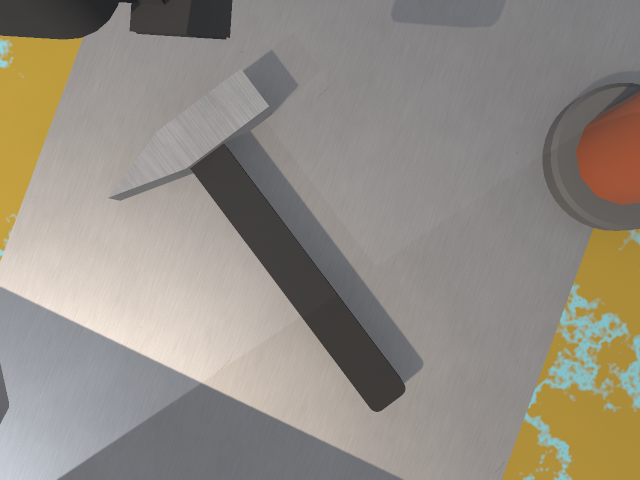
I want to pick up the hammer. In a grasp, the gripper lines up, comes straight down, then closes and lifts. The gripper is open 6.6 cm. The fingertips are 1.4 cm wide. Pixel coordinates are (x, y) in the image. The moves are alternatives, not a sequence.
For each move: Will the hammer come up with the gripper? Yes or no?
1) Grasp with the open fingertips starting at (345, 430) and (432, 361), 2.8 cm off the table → No
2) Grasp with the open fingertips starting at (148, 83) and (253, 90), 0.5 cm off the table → No
